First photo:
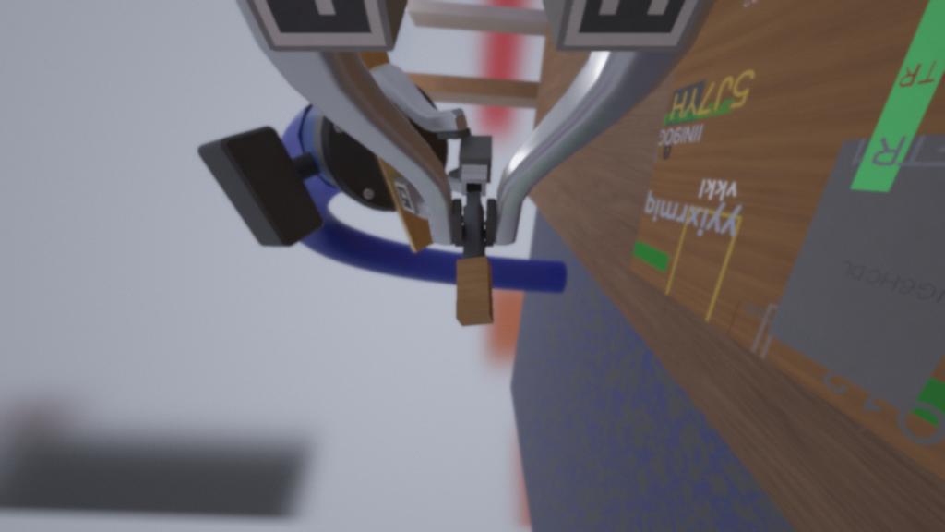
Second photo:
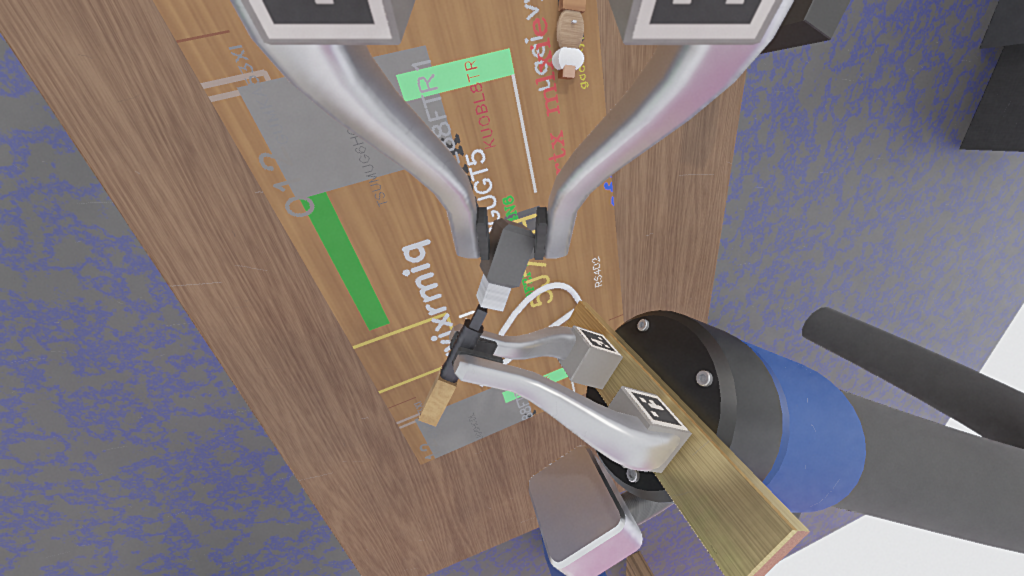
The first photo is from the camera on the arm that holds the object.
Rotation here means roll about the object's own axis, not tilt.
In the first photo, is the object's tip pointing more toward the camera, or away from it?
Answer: Away
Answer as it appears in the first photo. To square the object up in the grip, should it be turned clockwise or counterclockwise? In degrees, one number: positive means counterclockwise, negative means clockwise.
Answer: -13
